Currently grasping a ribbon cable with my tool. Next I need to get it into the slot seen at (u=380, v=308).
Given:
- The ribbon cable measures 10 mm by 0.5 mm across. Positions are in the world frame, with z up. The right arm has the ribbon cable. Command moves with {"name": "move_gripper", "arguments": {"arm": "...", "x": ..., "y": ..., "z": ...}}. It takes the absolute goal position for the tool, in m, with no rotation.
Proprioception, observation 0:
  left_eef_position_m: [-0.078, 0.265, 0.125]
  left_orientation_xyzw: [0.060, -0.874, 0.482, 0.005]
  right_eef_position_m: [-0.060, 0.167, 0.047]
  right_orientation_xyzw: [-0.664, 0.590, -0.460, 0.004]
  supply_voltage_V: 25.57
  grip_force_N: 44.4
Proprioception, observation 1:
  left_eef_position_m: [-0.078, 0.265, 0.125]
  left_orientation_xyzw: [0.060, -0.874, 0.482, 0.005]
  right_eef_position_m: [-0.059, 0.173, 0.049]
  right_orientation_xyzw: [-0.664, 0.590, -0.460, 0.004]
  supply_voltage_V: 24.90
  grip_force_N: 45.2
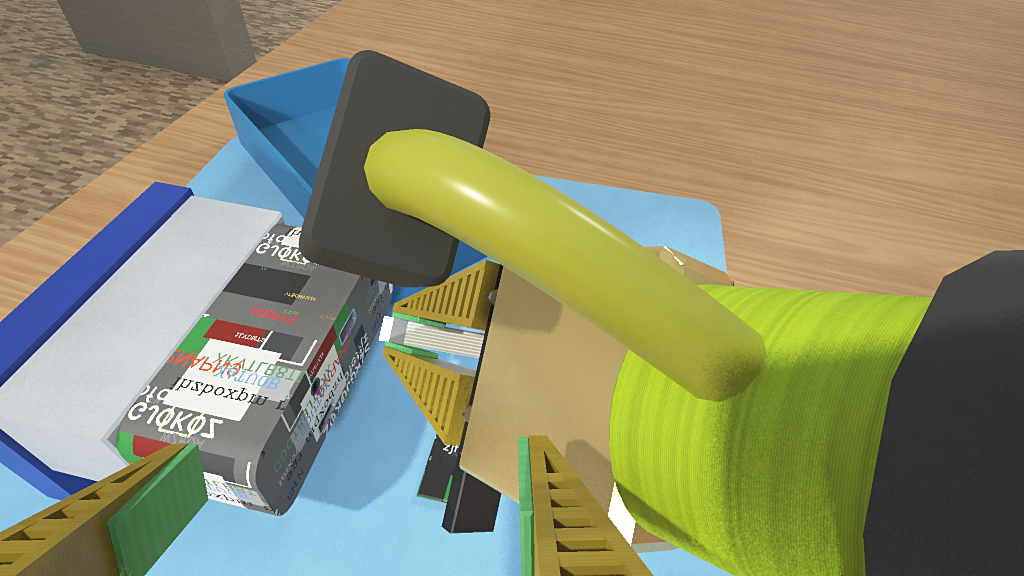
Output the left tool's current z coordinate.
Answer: 0.125
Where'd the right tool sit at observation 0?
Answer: [-0.060, 0.167, 0.047]
